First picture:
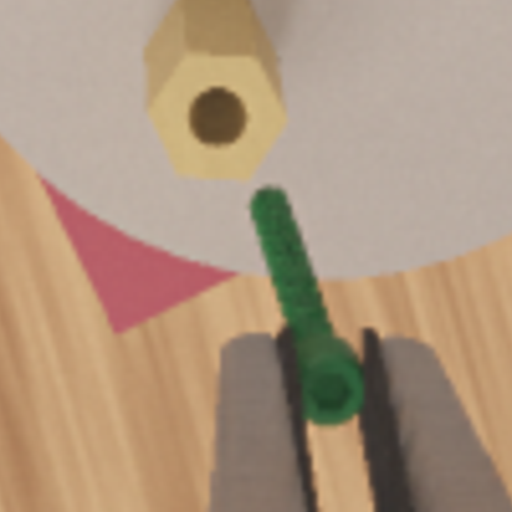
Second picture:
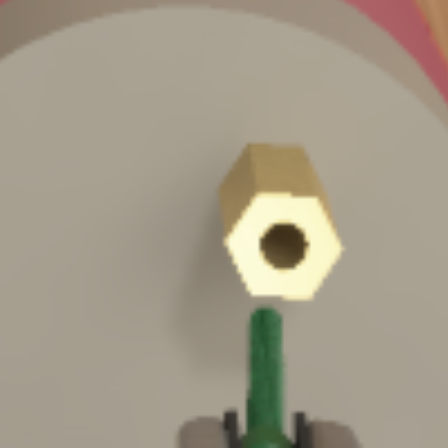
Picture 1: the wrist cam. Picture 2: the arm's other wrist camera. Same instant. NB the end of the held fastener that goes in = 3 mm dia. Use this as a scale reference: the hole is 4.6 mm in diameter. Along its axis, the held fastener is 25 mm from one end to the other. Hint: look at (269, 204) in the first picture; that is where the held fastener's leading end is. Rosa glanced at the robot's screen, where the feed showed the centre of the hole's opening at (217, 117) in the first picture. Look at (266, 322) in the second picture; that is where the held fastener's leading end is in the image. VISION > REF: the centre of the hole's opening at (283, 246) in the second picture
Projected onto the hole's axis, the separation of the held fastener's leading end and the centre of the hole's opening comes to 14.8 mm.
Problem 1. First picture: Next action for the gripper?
Tilt the held fastener's tail end 5 deg left, pivoting on its tip. Shift the held fastener 3.0 mm left. Then guide it straight in.

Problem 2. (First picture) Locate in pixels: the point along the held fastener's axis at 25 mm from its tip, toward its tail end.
(330, 392)

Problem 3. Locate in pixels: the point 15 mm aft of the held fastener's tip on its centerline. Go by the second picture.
(265, 408)

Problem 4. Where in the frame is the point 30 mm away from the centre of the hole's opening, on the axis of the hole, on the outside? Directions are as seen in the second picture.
(319, 408)

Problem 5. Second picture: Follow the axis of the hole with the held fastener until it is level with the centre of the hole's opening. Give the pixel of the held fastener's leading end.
(252, 247)

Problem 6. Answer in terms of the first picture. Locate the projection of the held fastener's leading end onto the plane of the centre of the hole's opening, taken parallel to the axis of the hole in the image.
(256, 115)
